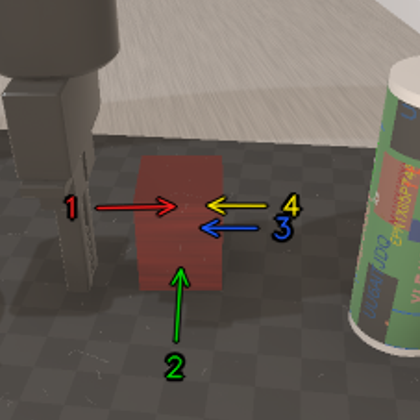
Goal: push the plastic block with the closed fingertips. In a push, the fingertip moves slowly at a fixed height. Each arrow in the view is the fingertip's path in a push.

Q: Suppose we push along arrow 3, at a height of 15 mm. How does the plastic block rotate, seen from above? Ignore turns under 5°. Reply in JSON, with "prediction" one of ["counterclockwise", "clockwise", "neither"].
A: {"prediction": "counterclockwise"}
